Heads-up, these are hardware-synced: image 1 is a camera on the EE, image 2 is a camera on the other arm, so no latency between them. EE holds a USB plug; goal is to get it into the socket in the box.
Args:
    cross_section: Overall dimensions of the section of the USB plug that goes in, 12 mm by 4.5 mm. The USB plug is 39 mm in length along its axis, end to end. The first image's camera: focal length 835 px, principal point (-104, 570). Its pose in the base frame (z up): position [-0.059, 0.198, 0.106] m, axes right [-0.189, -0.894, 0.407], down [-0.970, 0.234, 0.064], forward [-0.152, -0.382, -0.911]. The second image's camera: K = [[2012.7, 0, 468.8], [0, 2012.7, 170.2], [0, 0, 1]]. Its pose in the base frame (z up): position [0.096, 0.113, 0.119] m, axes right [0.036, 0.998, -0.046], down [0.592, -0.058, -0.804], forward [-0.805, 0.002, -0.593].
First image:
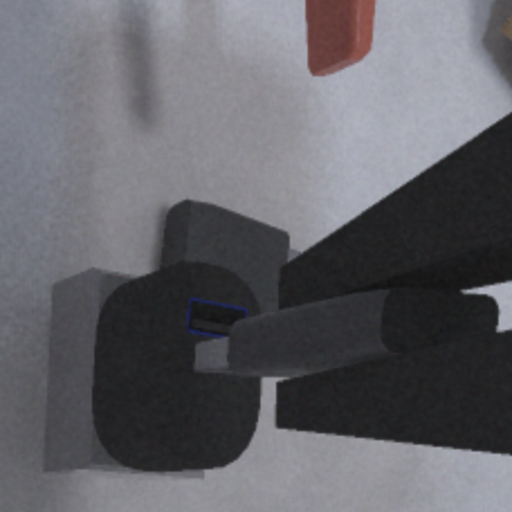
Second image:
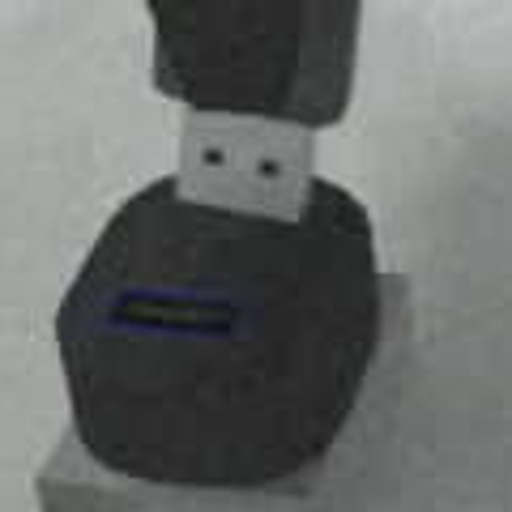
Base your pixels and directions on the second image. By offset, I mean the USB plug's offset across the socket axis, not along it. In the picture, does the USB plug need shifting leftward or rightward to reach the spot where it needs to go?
It needs shifting leftward.
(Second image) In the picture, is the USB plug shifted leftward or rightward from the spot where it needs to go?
It's shifted rightward.
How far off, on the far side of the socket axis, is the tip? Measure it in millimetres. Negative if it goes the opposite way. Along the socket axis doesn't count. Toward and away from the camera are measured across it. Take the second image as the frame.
5.7
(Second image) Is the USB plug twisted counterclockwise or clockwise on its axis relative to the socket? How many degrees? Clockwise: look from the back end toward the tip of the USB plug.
counterclockwise, 3°
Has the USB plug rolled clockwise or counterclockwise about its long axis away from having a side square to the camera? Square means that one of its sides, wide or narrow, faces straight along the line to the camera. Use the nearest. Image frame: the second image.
clockwise
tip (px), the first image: (227, 359)
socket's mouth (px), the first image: (217, 320)
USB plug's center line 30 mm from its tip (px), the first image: (378, 333)
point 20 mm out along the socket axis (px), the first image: (320, 291)
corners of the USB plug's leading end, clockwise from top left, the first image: (195, 342), (260, 346), (258, 375), (193, 371)
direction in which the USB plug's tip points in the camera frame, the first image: [-0.25, -0.14, 0.96]
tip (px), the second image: (243, 199)
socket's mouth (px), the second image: (174, 313)
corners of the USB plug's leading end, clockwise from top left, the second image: (188, 174), (310, 199), (299, 225), (175, 199)
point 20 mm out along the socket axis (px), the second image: (144, 141)
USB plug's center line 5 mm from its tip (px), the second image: (246, 156)
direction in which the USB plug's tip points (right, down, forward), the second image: [-0.13, 0.82, 0.56]
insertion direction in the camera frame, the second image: [0.05, 0.80, 0.59]
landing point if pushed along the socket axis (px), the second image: (252, 263)
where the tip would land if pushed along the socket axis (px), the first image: (191, 366)
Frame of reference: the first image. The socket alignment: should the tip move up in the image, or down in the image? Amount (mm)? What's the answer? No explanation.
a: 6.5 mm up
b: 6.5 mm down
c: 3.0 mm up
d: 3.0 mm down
a
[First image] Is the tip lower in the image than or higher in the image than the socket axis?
lower
